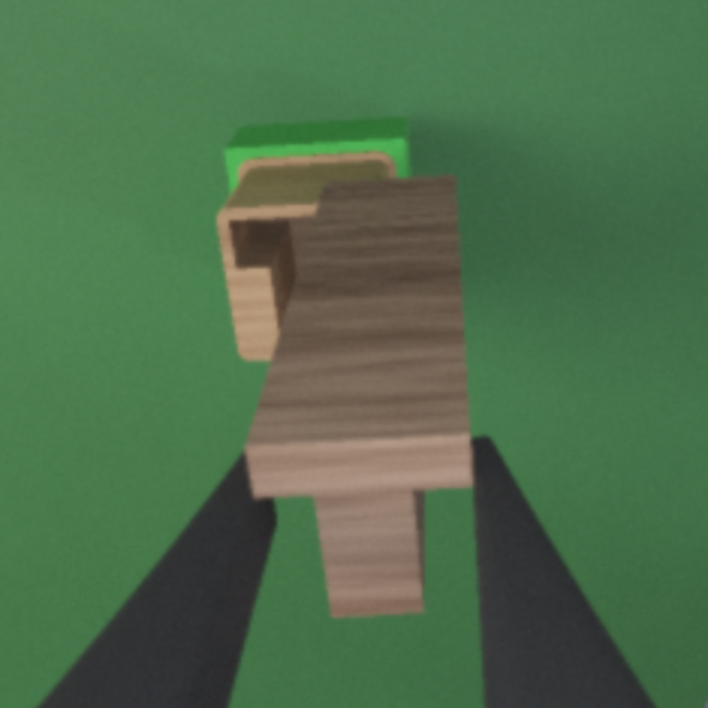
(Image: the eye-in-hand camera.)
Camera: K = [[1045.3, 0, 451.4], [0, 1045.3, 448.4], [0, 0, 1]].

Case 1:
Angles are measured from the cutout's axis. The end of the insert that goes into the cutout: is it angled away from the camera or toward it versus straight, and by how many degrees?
Toward the camera, 2°
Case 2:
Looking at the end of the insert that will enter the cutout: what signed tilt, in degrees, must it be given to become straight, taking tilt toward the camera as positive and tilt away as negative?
-2°
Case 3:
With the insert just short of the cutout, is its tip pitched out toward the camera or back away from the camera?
Out toward the camera
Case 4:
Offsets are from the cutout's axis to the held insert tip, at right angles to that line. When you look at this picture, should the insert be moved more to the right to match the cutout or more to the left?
left
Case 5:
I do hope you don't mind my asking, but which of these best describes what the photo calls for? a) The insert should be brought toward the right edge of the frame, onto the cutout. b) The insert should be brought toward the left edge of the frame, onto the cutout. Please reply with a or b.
b
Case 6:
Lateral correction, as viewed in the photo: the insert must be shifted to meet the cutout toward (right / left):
Left
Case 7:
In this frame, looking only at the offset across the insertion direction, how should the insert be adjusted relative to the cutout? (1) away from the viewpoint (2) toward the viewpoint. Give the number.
1
